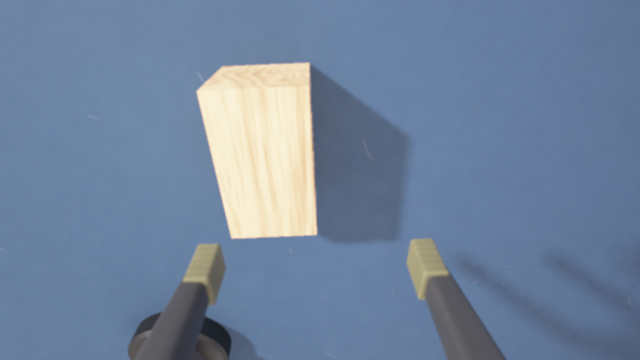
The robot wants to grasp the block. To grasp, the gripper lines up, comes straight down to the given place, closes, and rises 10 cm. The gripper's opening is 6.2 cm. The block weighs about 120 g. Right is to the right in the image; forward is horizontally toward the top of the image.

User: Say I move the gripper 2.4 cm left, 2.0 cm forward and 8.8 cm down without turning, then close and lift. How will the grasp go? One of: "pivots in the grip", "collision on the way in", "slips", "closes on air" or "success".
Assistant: success

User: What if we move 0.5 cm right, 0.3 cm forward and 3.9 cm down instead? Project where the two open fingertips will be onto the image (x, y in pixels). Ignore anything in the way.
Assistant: [254, 185] and [397, 182]

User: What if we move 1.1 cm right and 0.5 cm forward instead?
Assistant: [254, 244] and [442, 239]

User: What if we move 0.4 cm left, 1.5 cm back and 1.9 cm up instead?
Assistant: [205, 336] and [405, 331]

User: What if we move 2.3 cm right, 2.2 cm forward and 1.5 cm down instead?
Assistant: [290, 176] and [472, 172]
